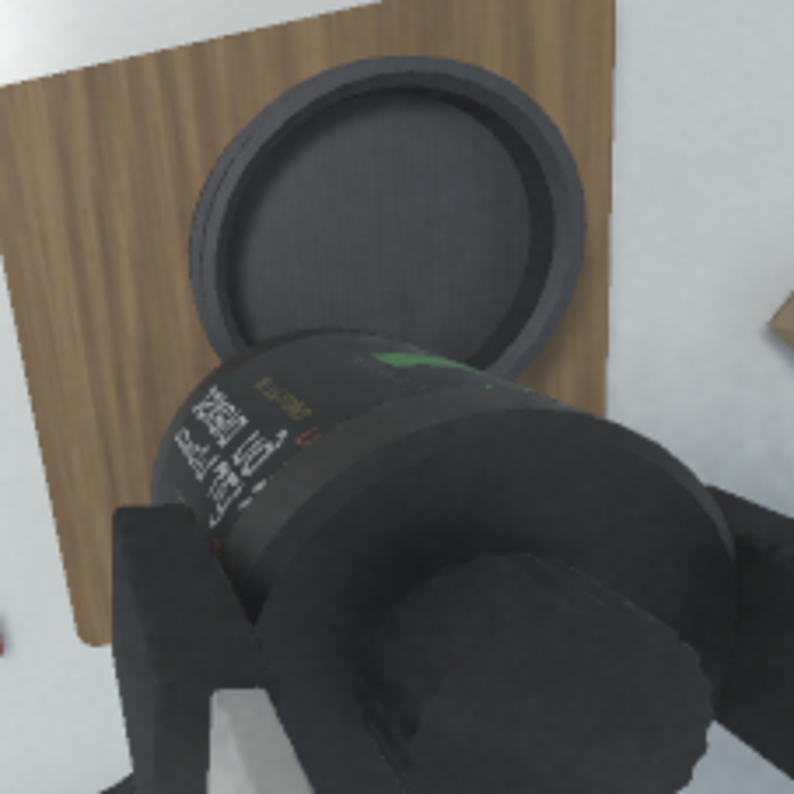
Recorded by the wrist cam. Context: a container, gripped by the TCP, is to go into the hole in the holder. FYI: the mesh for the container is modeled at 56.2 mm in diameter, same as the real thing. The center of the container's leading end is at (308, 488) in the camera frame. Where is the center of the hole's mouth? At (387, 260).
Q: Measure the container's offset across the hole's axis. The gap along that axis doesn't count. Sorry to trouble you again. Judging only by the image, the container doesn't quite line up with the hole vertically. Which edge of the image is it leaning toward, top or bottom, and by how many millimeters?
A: Bottom, 37.0 mm
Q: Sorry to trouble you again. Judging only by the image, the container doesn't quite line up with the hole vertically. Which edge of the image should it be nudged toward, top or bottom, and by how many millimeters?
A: Top, 37.0 mm
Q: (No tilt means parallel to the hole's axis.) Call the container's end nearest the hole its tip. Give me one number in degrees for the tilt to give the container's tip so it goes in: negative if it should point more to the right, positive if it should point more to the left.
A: -9°
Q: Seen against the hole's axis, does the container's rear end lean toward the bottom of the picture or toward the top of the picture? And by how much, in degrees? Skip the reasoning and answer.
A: 0°
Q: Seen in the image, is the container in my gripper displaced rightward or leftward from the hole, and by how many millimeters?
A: Leftward, 13.5 mm
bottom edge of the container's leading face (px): (295, 621)
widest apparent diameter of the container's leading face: 307 px
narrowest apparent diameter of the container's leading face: 271 px
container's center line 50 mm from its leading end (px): (450, 633)
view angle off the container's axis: 27°
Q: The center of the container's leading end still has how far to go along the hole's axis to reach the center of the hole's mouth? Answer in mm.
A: Hard to tell from nearly end-on: about 8 to 25 mm. A side view would settle it.
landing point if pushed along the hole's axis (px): (292, 454)
